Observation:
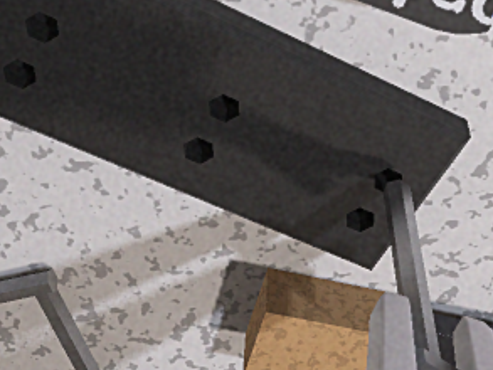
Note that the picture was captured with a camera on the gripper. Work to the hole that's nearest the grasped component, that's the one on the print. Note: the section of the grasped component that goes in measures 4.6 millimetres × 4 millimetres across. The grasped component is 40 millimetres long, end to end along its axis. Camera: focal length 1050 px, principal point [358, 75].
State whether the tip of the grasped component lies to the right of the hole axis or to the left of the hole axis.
right
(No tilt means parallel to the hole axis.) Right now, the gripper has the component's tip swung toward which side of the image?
Left
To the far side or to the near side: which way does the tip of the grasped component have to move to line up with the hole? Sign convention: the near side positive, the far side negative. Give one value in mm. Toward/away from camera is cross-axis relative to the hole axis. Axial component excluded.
-1
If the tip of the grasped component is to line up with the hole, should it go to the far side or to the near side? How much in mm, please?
1 mm to the far side
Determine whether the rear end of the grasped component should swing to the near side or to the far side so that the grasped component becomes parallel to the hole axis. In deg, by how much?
4° to the near side
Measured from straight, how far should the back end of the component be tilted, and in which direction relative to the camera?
4°, toward the camera
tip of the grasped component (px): [396, 188]
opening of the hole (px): [388, 181]
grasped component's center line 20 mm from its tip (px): [410, 276]
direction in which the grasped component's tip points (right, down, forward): [-0.08, -0.57, 0.82]
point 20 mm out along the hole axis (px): [396, 259]
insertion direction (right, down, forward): [-0.04, -0.51, 0.86]
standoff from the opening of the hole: 4 mm
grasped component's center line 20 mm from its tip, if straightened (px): [405, 269]
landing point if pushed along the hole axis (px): [394, 173]
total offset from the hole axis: 2 mm
